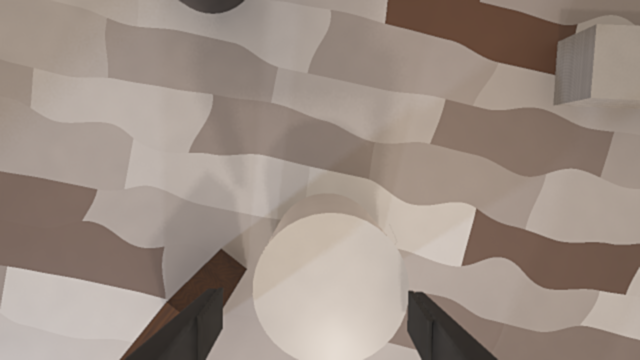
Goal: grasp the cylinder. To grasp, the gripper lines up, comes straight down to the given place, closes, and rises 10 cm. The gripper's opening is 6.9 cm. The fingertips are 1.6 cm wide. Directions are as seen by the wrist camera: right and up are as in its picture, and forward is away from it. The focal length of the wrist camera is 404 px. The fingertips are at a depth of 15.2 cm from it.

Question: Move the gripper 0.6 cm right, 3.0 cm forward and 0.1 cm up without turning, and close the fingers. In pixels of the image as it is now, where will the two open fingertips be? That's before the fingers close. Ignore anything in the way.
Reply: (251, 285) and (405, 287)

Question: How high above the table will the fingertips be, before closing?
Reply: 5.7 cm

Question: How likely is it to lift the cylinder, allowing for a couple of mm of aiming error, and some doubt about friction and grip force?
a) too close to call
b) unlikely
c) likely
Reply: c

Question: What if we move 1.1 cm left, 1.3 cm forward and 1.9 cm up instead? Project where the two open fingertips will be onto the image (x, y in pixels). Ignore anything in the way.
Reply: (205, 250) and (374, 253)
